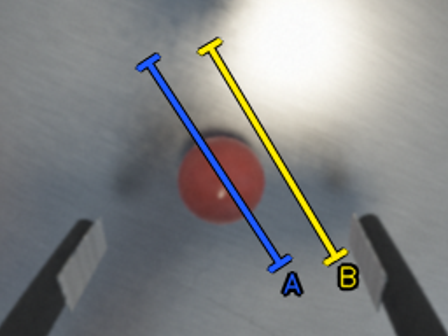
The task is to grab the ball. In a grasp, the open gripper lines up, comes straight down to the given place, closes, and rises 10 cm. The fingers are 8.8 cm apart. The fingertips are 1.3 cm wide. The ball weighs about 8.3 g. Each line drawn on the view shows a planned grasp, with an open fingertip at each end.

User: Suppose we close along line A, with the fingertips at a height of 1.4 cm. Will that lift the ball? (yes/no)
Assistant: yes
